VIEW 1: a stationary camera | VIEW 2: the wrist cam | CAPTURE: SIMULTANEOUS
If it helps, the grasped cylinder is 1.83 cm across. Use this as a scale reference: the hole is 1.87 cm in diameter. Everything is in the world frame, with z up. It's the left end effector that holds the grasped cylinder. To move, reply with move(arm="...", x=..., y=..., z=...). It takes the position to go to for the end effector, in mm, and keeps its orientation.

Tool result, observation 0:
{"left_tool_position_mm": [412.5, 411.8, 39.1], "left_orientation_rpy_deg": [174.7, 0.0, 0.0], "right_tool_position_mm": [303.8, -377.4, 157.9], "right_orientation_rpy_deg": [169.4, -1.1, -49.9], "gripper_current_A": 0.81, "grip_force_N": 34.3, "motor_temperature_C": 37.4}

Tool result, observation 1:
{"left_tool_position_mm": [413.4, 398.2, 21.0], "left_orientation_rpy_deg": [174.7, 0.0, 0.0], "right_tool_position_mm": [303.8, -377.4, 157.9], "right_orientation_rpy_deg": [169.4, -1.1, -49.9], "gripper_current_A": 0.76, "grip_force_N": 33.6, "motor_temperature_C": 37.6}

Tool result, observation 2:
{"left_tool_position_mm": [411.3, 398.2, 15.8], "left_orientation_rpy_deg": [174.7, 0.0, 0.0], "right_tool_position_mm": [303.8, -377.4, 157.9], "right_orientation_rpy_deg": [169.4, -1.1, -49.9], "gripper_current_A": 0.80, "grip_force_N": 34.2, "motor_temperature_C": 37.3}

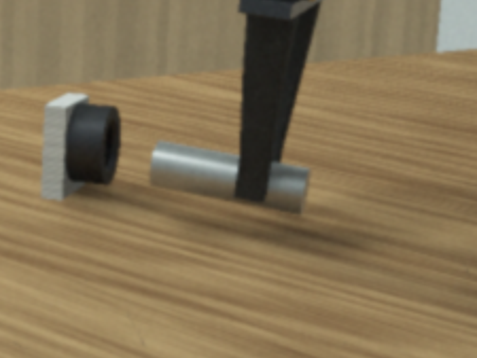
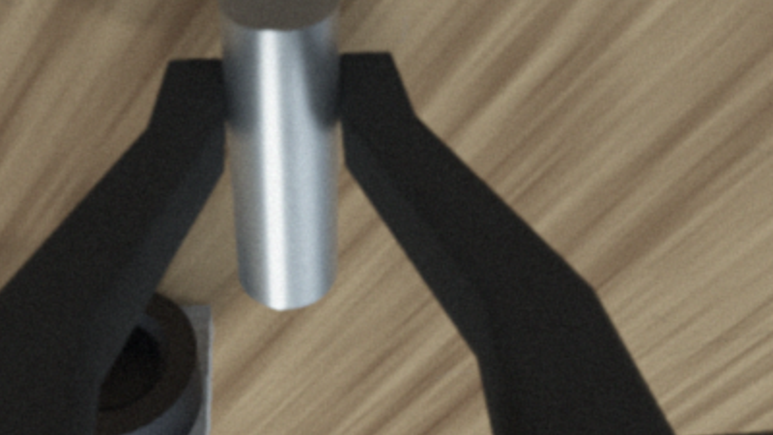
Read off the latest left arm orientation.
[174.7, 0.0, 0.0]
